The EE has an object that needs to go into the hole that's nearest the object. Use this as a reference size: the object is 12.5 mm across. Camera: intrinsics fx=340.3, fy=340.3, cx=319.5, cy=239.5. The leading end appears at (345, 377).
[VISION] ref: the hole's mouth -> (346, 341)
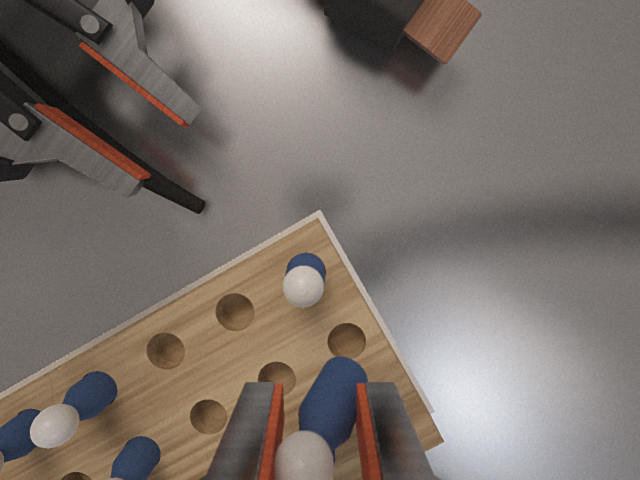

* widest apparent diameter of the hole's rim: 39 px
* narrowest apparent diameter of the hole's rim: 37 px
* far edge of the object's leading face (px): (348, 396)
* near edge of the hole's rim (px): (343, 323)
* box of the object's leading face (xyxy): [324, 357, 366, 396]
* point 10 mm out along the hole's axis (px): (349, 354)
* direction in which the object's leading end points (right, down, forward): [0.34, -0.21, 0.92]
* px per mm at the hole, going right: 3.0
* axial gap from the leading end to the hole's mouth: 26 mm
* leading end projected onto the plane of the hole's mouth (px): (339, 338)
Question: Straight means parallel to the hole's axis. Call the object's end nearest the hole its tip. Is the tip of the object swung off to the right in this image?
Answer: Yes.
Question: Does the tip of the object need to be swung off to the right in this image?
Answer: No.
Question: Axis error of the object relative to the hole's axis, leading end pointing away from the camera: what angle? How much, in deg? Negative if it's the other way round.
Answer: -3
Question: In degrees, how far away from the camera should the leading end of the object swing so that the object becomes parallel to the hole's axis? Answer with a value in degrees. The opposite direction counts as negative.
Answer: +3
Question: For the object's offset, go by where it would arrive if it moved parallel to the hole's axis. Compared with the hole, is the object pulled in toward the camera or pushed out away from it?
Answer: Pulled in
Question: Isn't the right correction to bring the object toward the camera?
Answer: No
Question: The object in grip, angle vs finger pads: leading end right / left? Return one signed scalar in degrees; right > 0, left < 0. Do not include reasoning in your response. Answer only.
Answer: +20
